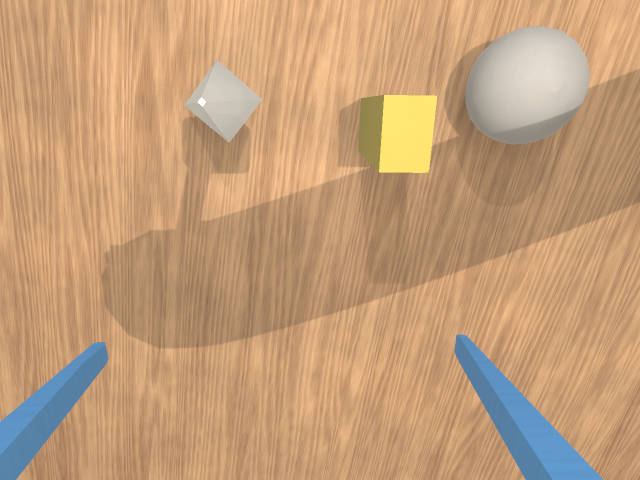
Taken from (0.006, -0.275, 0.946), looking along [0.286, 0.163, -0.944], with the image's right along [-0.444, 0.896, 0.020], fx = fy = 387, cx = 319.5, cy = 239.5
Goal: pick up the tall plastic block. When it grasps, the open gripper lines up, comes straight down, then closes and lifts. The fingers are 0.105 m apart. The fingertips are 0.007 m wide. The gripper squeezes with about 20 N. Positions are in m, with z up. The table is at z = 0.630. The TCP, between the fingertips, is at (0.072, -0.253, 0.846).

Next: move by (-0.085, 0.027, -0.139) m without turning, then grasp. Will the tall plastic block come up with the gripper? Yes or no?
Yes

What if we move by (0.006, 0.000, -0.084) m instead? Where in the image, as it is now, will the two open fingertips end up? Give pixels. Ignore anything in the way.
(185, 261) and (391, 257)

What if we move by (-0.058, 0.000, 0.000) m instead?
(171, 176) and (576, 171)

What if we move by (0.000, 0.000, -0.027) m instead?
(143, 306) and (430, 301)
